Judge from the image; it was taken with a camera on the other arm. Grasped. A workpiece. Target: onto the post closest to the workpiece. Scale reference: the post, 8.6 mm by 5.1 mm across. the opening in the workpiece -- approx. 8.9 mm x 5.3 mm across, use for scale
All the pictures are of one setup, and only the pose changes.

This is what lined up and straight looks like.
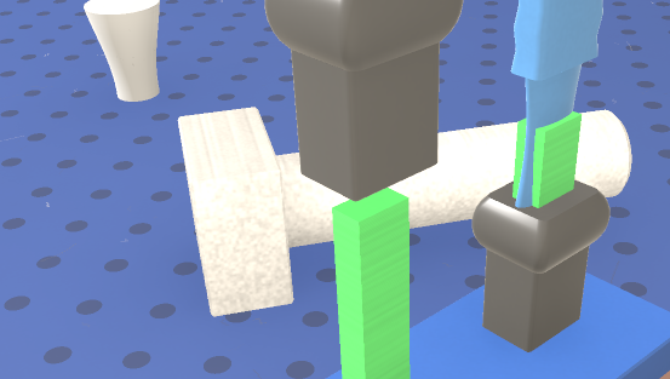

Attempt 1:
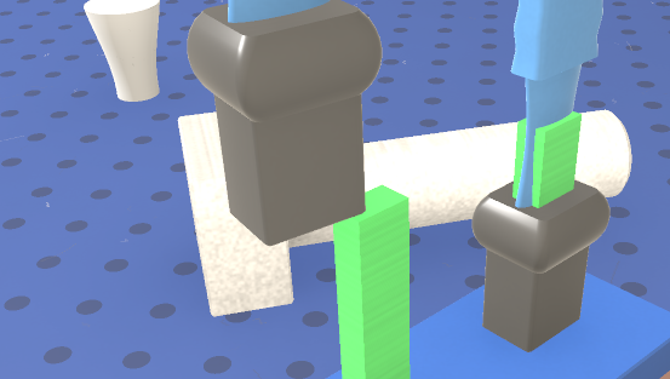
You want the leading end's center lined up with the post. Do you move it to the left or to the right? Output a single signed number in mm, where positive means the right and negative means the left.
9.3

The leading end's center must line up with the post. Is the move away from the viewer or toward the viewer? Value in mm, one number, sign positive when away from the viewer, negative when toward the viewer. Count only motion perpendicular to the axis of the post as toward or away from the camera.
1.8

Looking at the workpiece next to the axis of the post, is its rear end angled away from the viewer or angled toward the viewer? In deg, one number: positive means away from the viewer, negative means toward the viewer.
0

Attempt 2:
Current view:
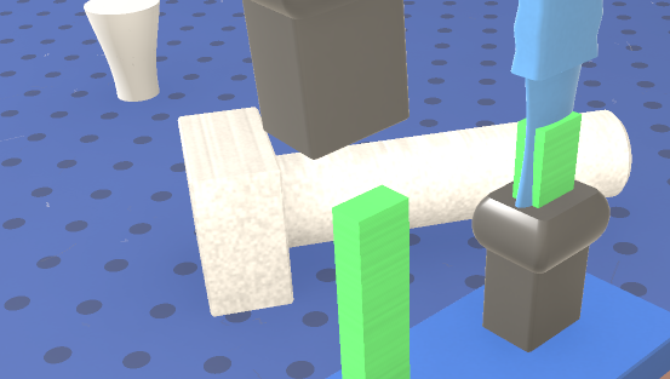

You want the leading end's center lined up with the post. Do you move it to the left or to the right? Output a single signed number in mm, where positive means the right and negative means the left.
3.8

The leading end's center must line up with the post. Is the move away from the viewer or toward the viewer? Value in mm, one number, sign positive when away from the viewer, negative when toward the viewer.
3.2

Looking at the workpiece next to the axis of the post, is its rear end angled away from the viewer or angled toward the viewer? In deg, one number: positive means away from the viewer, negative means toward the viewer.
-3

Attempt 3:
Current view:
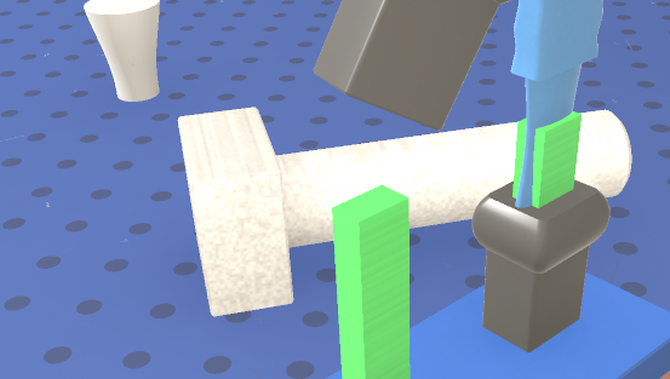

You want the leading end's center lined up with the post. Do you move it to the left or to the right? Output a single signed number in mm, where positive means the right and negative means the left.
-1.1

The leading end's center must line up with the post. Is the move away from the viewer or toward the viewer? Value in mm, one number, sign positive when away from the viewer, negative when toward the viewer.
-1.8

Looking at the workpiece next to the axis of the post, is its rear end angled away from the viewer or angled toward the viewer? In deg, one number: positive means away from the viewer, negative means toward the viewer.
17

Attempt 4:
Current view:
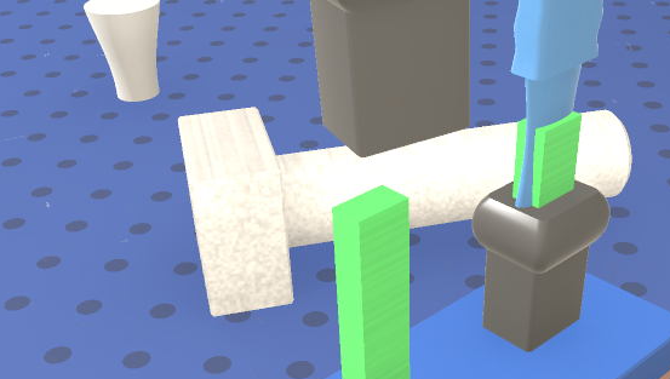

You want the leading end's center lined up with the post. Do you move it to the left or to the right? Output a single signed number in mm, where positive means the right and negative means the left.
-3.2

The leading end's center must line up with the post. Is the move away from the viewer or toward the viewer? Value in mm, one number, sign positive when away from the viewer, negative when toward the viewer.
4.5

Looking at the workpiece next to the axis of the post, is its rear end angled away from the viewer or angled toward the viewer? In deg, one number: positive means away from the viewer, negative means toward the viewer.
-1

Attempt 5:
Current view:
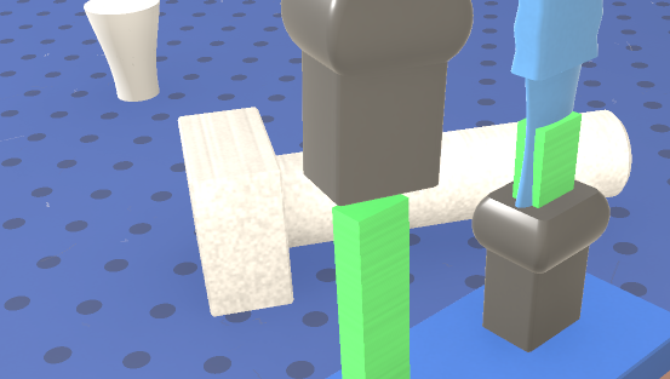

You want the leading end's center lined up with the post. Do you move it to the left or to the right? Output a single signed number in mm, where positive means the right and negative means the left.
0.0

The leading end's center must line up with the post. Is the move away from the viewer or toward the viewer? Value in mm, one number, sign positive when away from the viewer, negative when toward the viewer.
0.0

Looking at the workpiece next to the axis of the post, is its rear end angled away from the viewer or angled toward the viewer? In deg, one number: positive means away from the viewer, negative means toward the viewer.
3

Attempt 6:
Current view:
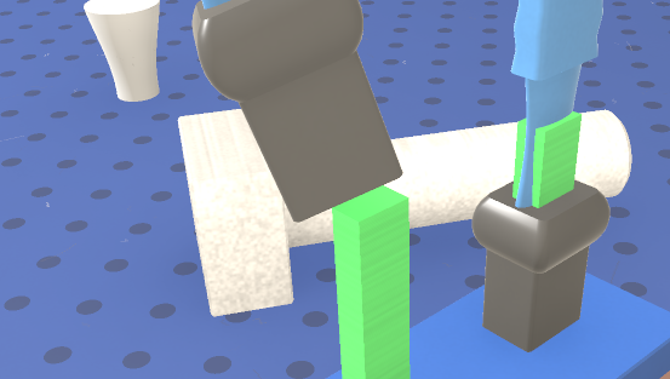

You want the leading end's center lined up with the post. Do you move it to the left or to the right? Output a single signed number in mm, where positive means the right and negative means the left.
3.5

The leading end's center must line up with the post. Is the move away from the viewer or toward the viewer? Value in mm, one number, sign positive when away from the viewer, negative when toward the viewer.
2.4

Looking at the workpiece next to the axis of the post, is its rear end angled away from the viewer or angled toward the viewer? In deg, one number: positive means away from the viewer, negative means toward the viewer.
3

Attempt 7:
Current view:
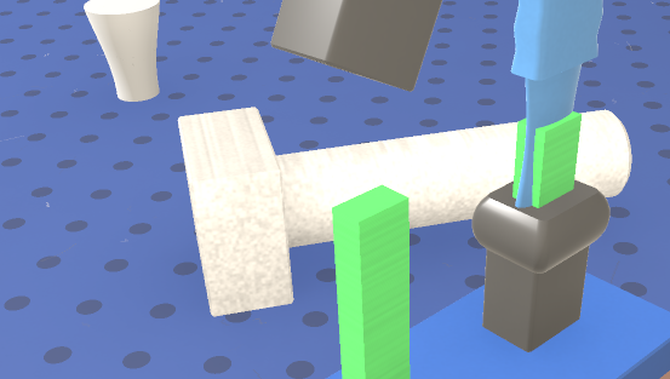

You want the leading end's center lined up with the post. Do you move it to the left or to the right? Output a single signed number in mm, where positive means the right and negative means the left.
2.7

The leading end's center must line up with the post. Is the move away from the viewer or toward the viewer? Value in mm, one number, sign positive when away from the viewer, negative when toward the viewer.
2.3

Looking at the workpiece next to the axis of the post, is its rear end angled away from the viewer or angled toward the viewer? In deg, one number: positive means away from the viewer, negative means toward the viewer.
21
